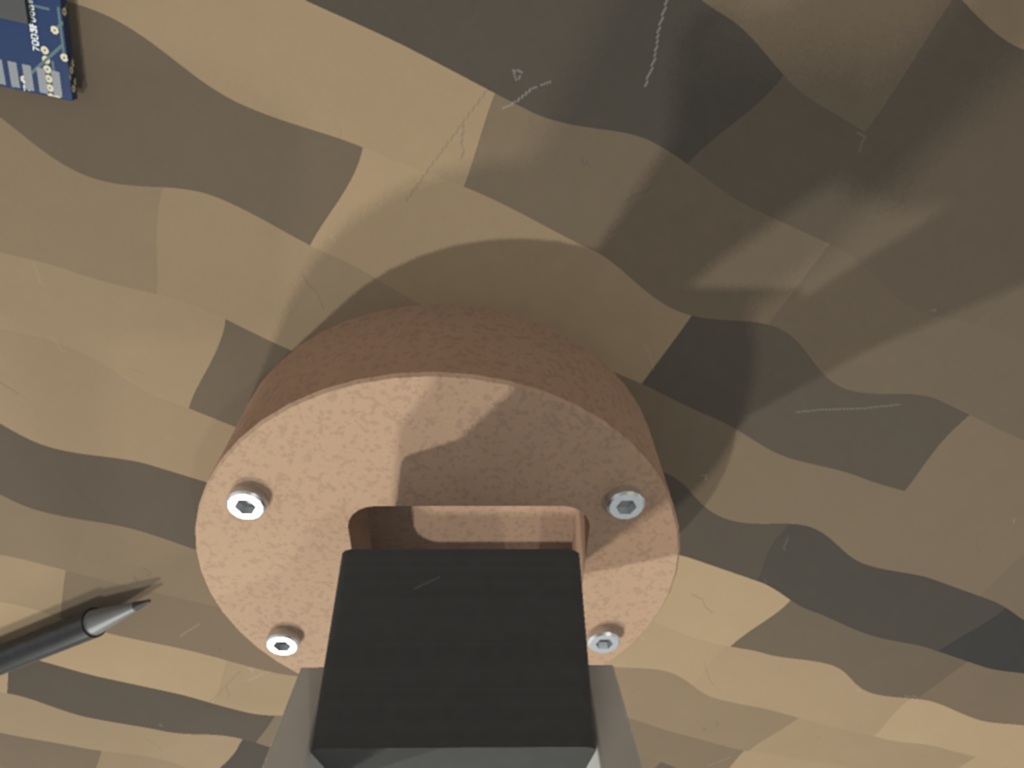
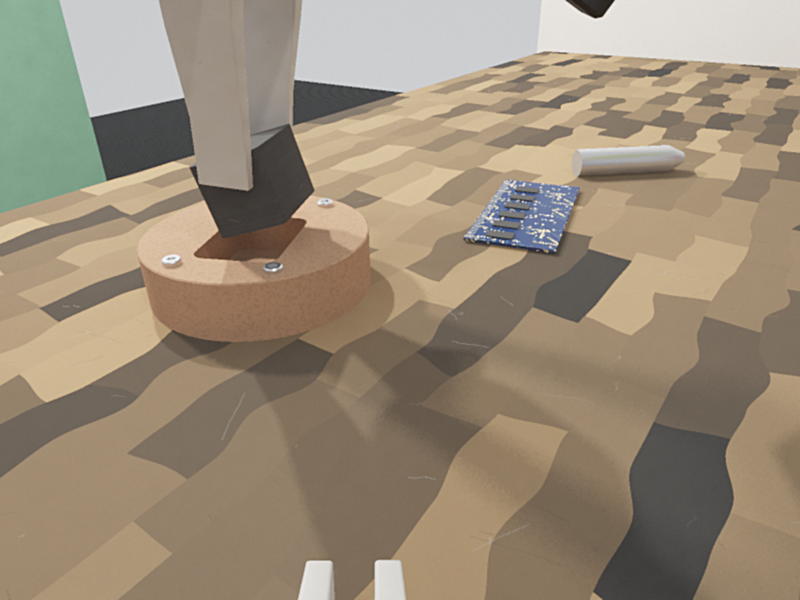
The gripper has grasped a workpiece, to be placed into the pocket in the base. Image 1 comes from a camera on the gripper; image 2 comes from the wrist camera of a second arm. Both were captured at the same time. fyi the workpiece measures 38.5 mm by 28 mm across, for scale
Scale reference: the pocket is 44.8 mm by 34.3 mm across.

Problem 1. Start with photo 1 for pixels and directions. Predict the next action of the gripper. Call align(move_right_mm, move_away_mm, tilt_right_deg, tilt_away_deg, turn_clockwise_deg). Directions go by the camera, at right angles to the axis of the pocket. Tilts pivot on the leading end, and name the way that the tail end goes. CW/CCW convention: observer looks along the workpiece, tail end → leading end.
align(1.2, 8.3, 0, -17, 0)
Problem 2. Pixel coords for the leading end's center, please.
(463, 584)
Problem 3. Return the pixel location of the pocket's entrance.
(470, 570)
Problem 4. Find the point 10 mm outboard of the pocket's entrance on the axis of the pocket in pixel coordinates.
(468, 613)
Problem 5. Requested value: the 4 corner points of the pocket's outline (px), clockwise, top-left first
(344, 506), (592, 506), (577, 625), (363, 626)
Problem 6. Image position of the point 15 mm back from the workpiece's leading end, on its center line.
(460, 674)
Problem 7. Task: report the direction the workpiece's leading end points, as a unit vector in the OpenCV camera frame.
[-0.01, -0.76, 0.65]
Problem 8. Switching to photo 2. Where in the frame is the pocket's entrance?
(253, 236)
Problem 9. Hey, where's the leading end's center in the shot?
(270, 213)
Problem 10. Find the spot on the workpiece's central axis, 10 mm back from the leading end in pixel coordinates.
(260, 189)
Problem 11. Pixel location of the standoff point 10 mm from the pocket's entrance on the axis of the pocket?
(250, 213)
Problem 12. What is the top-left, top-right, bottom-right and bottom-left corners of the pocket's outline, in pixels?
(188, 257), (236, 214), (310, 218), (274, 263)
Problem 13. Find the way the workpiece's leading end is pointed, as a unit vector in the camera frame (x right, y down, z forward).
[0.29, 0.86, 0.42]
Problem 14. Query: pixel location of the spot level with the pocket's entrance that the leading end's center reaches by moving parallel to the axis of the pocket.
(273, 237)
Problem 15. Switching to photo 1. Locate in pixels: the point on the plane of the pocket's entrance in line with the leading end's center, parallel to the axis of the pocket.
(465, 540)
